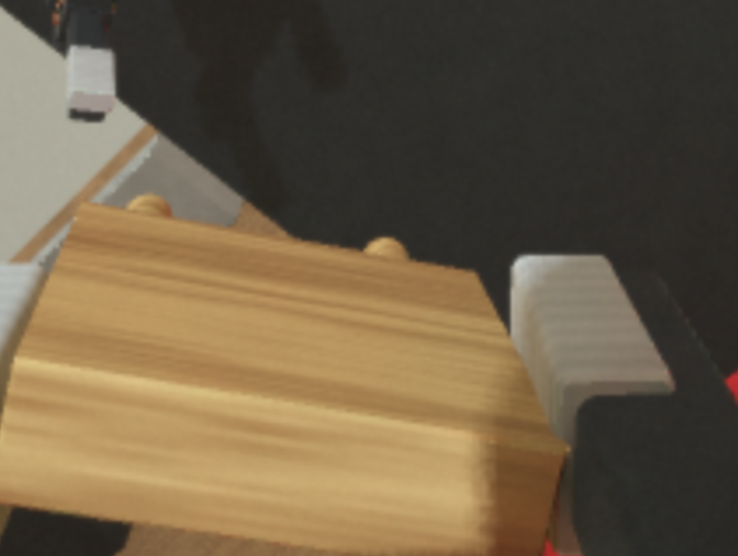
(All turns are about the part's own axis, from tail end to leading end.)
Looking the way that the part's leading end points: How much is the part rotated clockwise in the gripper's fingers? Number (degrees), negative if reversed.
13
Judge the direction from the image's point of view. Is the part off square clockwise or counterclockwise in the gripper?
clockwise
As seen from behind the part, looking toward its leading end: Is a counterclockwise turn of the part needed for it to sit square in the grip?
yes
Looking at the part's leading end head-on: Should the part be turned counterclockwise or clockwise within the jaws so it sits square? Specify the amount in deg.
13 deg clockwise
